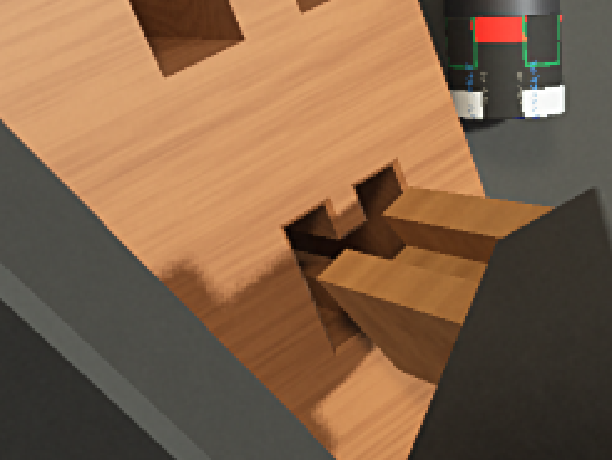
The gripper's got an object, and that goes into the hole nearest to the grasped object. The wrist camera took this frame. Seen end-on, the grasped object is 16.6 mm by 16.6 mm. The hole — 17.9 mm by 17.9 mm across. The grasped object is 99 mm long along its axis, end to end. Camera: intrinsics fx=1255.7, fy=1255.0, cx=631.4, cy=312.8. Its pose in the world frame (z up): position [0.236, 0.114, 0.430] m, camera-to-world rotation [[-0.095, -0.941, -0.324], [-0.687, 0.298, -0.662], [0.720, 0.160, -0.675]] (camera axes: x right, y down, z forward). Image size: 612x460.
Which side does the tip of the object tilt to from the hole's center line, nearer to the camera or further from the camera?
Further

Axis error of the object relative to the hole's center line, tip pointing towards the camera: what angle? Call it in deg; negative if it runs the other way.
-9.7

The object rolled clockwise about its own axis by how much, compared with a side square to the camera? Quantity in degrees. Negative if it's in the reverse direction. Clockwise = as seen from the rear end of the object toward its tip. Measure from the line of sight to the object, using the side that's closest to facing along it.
31.5

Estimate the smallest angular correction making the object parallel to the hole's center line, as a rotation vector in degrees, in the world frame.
[9, -4, 0]

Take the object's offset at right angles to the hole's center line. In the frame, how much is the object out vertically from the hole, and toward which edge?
1.8 mm, toward the bottom edge

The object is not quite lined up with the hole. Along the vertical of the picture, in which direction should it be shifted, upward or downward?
Upward

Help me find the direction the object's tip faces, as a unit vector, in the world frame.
[-0.06, -0.16, -0.99]

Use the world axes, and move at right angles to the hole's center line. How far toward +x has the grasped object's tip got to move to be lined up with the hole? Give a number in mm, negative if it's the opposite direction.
1.7

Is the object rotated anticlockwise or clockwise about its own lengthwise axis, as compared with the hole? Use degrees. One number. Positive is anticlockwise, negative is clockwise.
15.9

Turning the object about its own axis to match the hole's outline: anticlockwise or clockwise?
Clockwise

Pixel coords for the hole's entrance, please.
[366, 256]

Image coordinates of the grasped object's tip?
[404, 279]

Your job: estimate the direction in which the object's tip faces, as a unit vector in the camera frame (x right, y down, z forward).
[-0.60, -0.15, 0.79]

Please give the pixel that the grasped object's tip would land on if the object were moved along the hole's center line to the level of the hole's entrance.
[365, 270]
